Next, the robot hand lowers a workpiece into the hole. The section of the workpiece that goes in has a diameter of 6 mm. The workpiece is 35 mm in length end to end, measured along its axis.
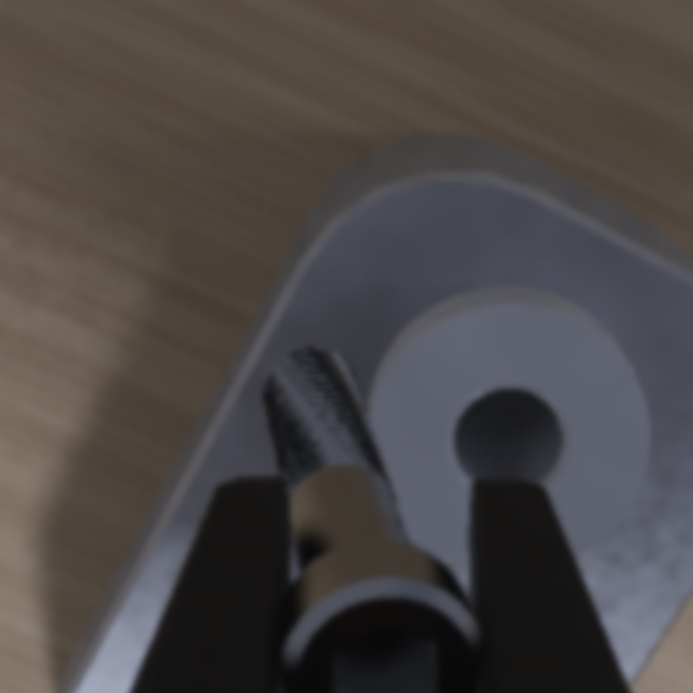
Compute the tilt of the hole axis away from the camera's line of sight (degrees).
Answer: 16°
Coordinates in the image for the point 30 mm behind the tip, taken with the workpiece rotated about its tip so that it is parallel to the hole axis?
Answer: (285, 542)
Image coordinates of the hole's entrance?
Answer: (508, 442)
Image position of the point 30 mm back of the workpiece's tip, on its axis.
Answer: (371, 624)
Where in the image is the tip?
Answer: (309, 387)
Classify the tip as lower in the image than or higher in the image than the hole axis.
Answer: Higher
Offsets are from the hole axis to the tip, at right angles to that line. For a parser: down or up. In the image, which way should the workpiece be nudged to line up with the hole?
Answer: down
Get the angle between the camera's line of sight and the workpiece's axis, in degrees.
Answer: 23°
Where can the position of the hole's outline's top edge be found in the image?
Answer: (510, 389)
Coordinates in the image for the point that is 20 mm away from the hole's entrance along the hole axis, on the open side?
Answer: (532, 540)
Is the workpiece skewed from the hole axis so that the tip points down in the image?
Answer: No
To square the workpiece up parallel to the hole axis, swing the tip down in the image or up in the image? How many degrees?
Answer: Down, 8°
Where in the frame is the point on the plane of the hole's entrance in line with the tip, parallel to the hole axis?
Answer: (313, 363)
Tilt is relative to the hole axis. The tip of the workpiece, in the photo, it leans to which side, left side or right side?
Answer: left
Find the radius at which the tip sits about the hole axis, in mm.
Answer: 13.9 mm
